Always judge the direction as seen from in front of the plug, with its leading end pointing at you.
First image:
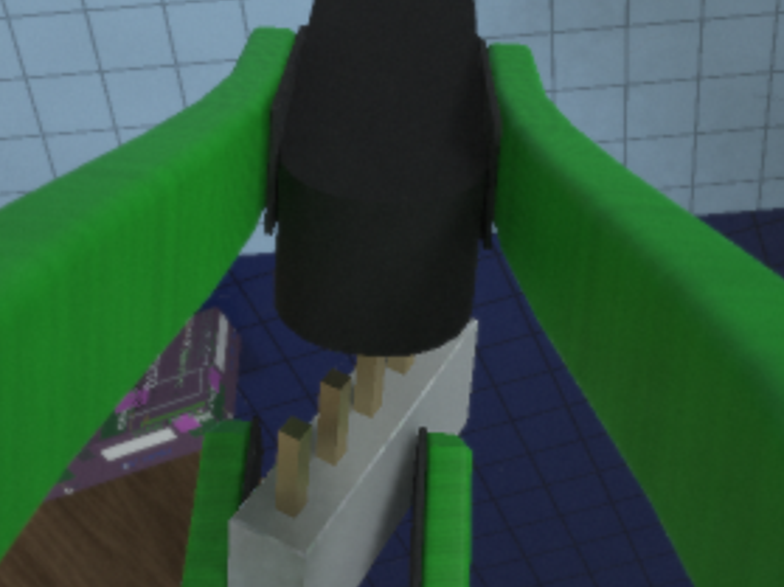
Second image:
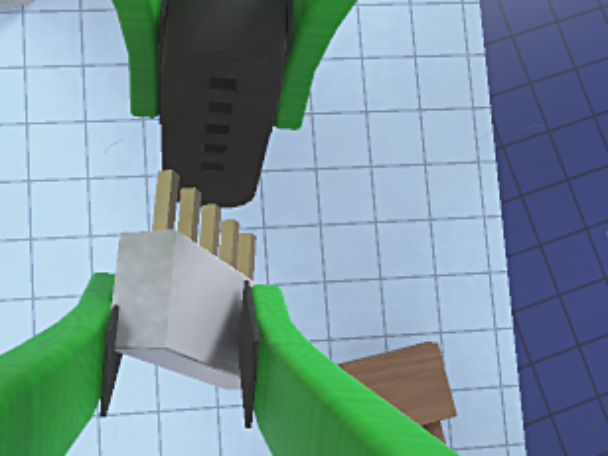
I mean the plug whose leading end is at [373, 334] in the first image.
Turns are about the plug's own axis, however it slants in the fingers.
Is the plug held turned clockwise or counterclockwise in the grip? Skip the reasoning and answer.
Clockwise

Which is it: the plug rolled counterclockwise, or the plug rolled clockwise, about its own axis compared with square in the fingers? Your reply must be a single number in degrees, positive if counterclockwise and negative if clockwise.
-26
